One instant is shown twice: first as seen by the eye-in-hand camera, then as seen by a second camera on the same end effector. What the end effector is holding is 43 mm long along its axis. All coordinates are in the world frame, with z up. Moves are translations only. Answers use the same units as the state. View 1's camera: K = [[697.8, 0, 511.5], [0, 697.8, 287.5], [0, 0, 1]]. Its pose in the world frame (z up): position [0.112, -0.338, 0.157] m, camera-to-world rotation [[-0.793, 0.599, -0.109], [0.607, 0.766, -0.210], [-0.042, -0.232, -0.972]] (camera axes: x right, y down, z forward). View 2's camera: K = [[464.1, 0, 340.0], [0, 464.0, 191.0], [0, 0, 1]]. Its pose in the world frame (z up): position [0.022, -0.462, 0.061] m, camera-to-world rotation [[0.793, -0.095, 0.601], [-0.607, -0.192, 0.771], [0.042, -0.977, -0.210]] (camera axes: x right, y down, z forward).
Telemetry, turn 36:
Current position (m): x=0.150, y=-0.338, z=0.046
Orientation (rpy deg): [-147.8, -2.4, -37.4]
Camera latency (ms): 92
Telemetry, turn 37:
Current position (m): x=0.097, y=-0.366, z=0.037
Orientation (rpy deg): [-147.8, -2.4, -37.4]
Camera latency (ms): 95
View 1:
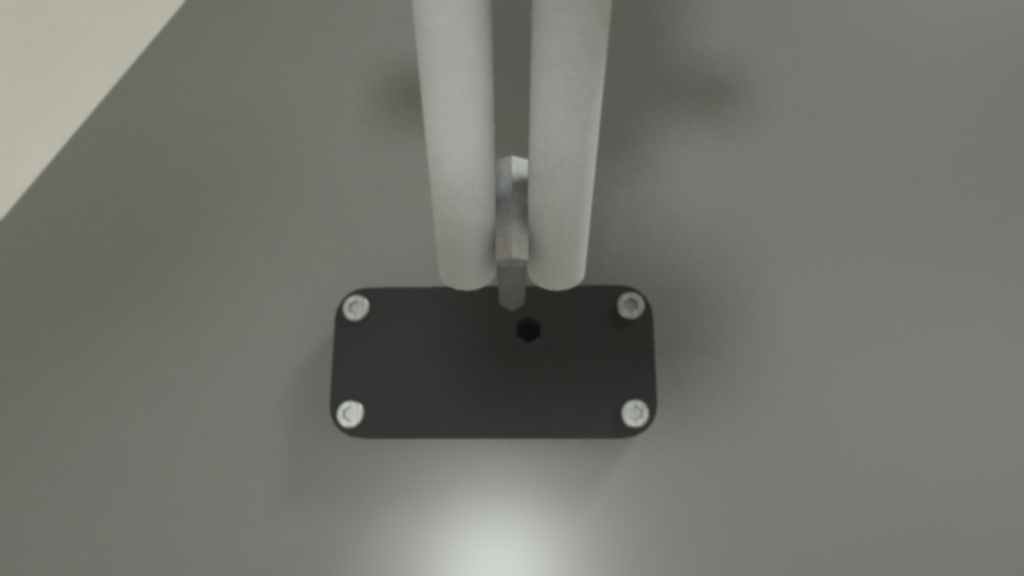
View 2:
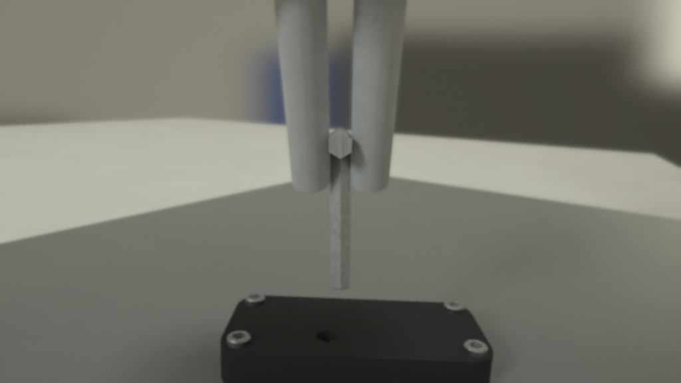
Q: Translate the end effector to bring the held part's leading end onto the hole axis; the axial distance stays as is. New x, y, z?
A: x=0.097, y=-0.361, z=0.037
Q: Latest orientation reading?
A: [-147.8, -2.4, -37.4]
